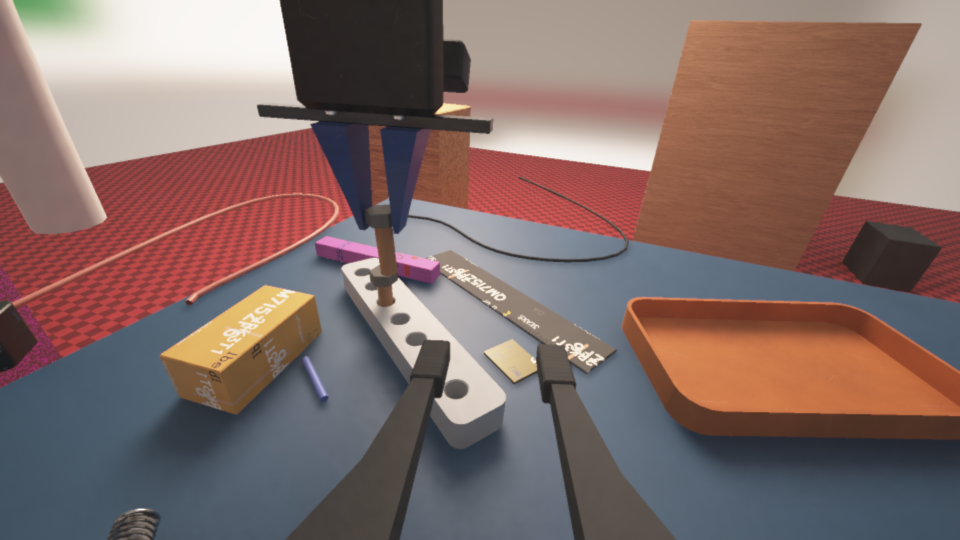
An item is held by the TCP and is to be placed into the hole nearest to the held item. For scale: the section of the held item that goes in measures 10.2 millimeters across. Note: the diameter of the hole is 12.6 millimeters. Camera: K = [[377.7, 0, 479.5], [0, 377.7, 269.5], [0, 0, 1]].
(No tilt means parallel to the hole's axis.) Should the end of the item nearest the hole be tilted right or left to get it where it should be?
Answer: left
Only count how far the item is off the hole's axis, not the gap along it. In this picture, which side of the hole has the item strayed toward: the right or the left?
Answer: It has strayed toward the left.
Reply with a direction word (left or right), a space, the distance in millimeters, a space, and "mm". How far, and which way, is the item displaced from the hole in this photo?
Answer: left 4.3 mm
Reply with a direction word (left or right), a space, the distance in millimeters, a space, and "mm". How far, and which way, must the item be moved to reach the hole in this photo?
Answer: right 4.3 mm
